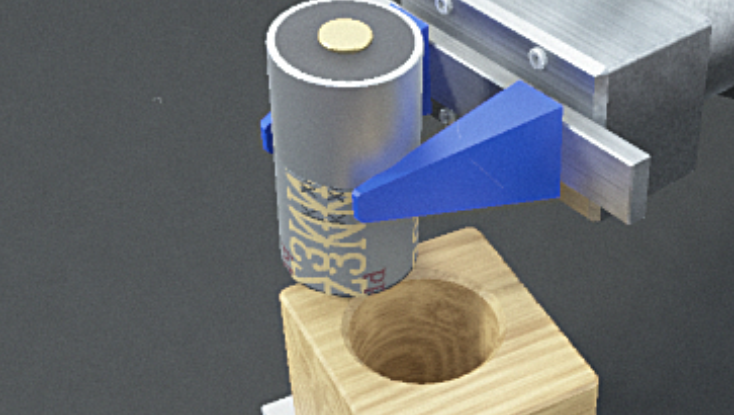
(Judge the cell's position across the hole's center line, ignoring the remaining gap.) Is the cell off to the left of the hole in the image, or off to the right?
It's off to the left.
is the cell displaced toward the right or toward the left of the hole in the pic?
toward the left
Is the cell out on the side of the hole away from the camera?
Yes
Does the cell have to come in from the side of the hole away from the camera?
Yes
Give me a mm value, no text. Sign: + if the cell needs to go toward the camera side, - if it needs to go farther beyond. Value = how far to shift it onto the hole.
24.6
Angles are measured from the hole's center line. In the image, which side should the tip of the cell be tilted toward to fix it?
Right
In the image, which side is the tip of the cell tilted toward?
Left
